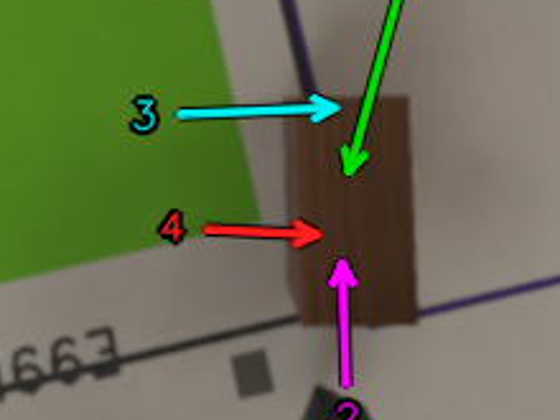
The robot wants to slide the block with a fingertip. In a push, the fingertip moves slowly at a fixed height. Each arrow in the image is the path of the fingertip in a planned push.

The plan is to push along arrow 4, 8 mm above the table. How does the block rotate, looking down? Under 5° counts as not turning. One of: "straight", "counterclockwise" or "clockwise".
counterclockwise
